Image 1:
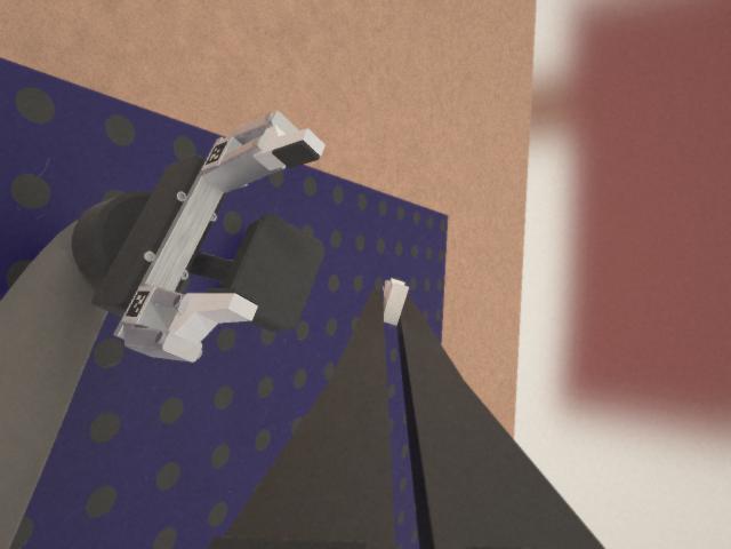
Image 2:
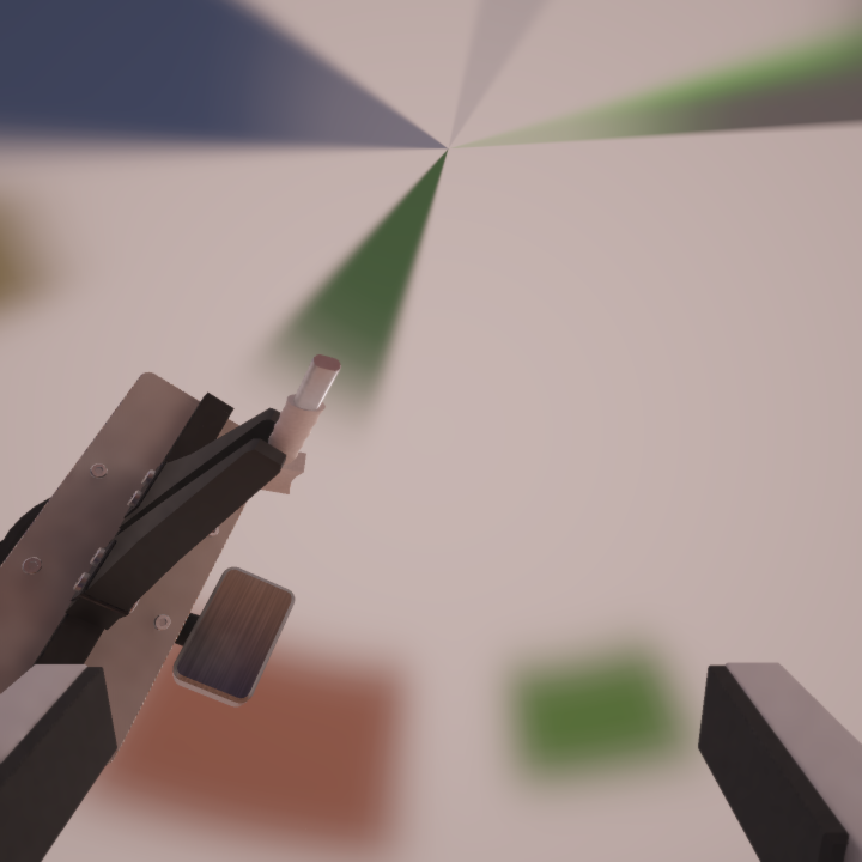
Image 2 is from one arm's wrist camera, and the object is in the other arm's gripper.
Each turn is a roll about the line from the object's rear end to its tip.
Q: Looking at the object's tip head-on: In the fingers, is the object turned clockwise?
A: No
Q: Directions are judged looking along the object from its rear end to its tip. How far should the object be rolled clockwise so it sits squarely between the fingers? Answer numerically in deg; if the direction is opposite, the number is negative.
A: -16
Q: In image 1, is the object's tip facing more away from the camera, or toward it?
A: Away
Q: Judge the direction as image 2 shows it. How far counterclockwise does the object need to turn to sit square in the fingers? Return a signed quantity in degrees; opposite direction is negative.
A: -16
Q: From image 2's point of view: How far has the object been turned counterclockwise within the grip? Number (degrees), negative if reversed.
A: +16
